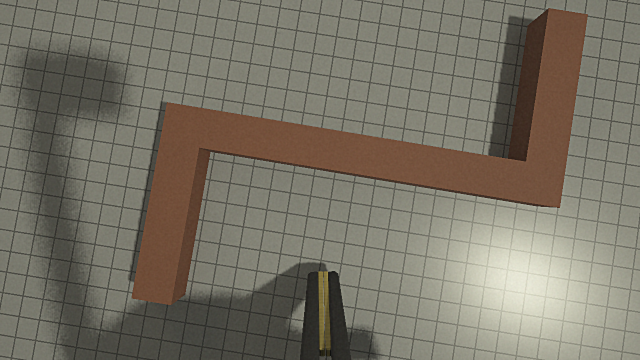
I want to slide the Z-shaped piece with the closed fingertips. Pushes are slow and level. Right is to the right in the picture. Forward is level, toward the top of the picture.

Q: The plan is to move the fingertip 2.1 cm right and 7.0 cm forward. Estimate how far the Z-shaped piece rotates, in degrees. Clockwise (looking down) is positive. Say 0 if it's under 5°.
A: 0
